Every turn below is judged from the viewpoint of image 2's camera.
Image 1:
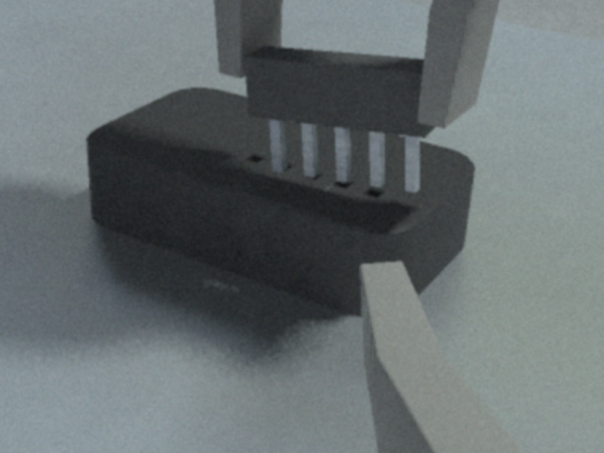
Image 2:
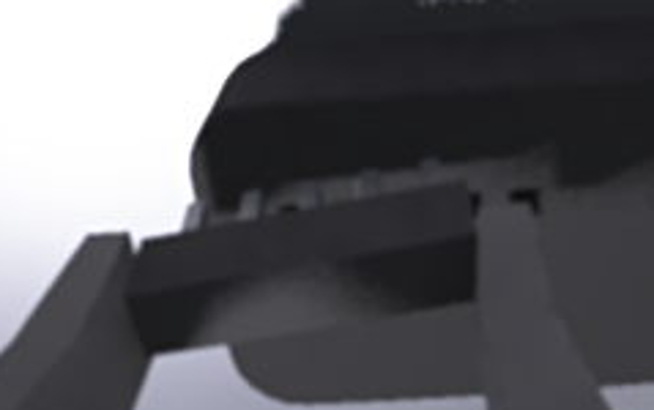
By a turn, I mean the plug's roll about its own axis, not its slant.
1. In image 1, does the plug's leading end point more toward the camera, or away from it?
away
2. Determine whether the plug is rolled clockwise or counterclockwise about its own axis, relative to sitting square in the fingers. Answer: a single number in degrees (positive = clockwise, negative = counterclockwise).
-4
